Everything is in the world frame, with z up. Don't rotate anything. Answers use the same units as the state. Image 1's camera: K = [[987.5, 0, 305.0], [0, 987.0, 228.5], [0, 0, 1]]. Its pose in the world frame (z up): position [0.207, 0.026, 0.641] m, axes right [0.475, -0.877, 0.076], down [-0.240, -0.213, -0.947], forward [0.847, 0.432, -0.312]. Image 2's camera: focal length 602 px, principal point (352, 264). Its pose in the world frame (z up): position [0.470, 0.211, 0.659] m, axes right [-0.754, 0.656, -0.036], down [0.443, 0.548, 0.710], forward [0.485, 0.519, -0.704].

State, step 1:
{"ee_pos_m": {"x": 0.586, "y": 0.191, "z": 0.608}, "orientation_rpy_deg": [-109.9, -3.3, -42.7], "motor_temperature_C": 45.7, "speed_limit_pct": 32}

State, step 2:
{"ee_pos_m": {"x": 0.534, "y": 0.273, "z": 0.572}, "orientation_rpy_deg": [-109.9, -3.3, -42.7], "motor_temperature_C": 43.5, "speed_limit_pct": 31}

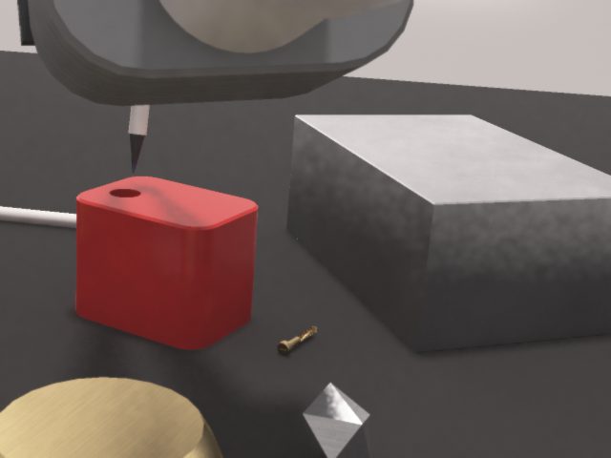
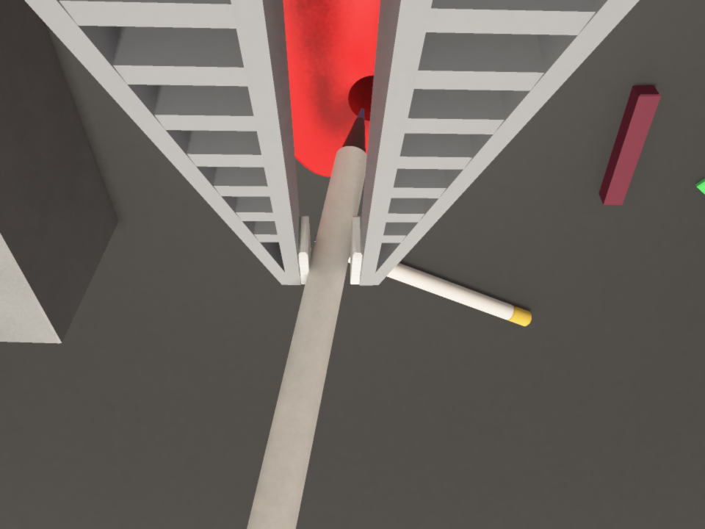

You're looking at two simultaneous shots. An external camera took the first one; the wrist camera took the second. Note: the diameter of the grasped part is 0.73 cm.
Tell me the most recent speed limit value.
31%
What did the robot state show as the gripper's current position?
{"x": 0.534, "y": 0.273, "z": 0.572}
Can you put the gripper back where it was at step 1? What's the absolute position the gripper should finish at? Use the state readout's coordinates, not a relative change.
{"x": 0.586, "y": 0.191, "z": 0.608}
